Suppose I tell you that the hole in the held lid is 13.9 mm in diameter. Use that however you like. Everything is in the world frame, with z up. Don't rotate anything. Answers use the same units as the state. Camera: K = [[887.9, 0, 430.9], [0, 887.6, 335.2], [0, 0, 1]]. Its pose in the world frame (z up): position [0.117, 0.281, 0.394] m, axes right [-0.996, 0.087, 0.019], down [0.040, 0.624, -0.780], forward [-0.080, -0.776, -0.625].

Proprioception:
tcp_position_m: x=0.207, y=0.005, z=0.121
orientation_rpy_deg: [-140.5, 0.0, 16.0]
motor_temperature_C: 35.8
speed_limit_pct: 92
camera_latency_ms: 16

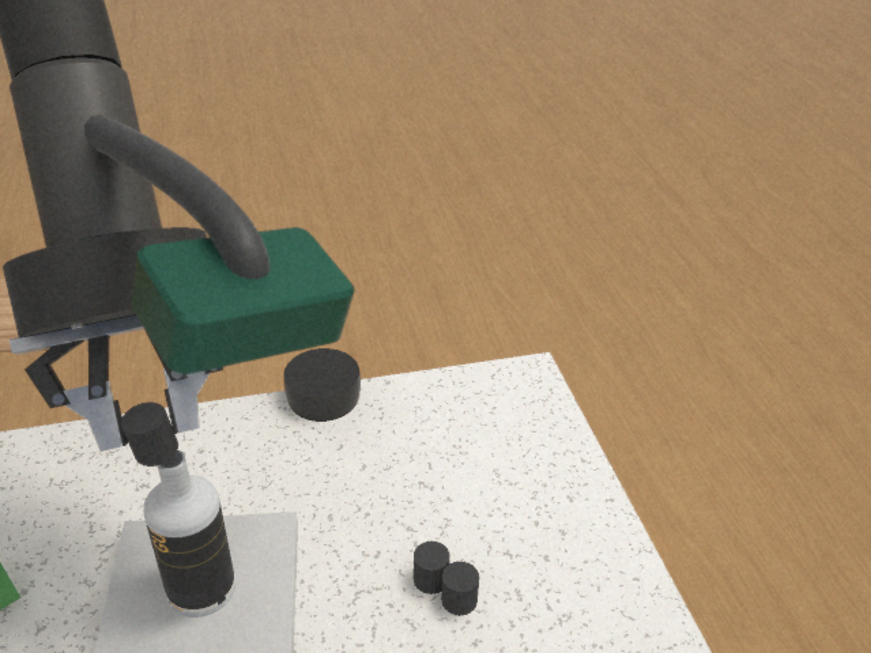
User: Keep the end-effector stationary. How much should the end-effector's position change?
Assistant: x=0.000, y=0.000, z=0.000
